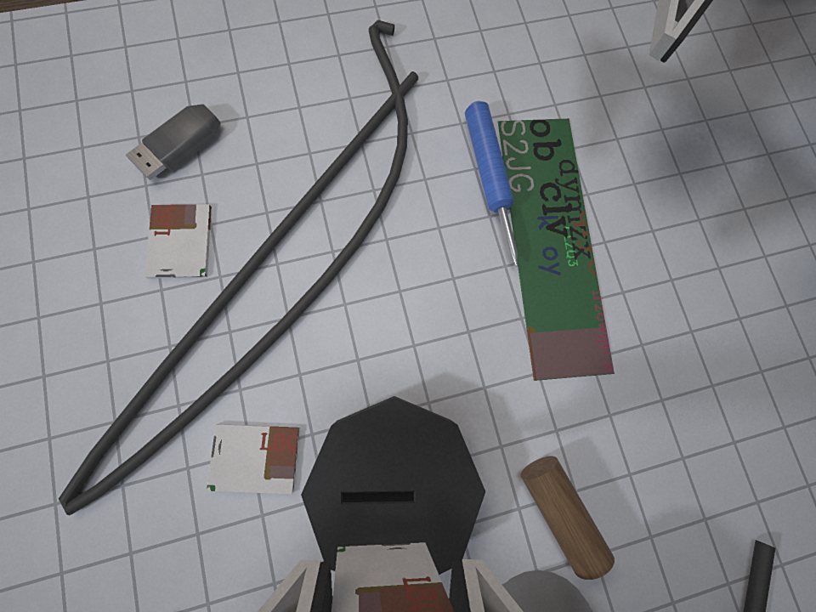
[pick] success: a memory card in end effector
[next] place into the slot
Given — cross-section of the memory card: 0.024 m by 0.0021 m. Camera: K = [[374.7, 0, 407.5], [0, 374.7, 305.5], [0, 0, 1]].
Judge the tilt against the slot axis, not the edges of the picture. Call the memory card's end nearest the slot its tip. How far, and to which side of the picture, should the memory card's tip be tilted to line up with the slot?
5° to the right
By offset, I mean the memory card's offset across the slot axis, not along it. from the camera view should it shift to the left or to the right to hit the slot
to the left
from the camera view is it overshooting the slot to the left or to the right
to the right
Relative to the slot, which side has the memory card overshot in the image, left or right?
Right
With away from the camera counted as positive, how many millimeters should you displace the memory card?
-4.8 mm
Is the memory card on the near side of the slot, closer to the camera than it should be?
No
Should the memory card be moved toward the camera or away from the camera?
toward the camera
